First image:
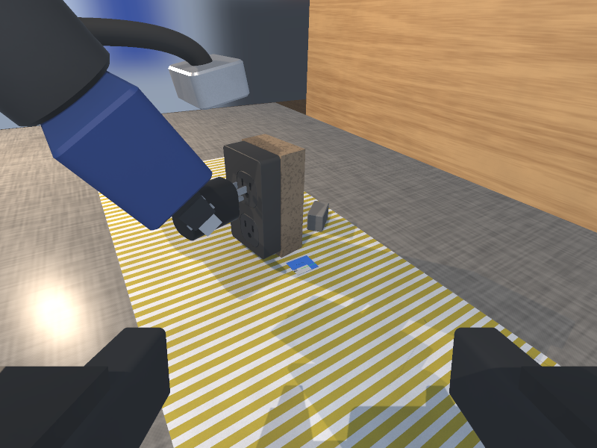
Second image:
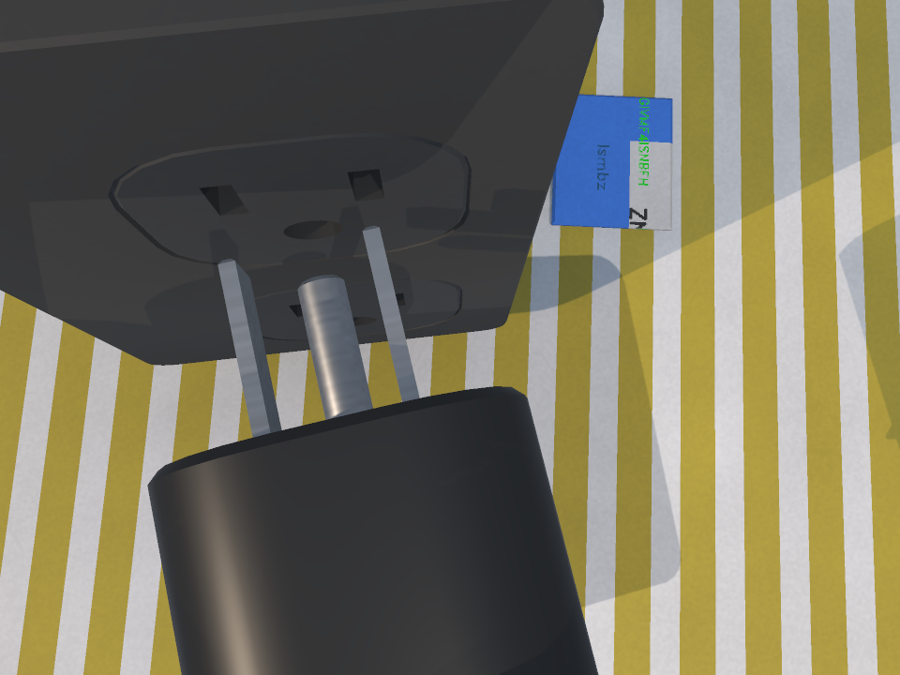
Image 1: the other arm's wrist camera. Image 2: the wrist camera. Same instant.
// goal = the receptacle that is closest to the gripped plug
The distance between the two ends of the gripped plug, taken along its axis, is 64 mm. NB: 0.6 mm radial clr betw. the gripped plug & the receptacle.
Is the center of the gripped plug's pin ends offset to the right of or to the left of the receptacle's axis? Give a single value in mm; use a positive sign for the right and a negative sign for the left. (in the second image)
0
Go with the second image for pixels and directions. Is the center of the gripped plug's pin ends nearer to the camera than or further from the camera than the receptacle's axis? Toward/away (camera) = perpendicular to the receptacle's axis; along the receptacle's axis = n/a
further
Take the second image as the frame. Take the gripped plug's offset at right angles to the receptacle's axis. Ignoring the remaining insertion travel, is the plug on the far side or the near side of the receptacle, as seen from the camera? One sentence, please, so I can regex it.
It is on the far side.
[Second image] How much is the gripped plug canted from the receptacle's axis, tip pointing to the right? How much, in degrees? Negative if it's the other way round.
-7
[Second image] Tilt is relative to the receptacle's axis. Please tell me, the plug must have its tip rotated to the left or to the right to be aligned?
To the right.
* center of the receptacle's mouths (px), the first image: (246, 189)
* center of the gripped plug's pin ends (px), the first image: (242, 191)
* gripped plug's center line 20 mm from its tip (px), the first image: (224, 199)
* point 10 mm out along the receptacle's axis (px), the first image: (237, 192)
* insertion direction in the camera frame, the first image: [0.74, -0.34, 0.58]
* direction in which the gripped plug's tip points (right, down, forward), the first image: [0.65, -0.39, 0.65]
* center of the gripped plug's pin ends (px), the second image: (311, 266)
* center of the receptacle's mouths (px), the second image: (304, 211)
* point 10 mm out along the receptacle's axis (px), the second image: (313, 314)
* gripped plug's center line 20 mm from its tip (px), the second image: (357, 472)
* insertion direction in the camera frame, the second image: [-0.11, -0.98, 0.18]
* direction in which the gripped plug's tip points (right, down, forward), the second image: [-0.23, -0.96, 0.17]
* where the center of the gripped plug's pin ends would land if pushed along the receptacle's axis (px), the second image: (307, 214)
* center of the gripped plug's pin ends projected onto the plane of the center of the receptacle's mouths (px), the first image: (246, 190)
